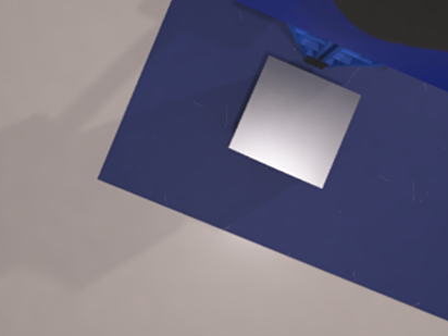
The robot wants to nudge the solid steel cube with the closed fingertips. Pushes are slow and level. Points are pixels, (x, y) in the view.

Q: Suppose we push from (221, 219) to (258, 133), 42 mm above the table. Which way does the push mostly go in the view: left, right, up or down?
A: up

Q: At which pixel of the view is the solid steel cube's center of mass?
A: (290, 121)

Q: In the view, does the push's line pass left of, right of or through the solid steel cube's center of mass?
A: Left of it

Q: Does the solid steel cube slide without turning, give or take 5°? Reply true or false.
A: false
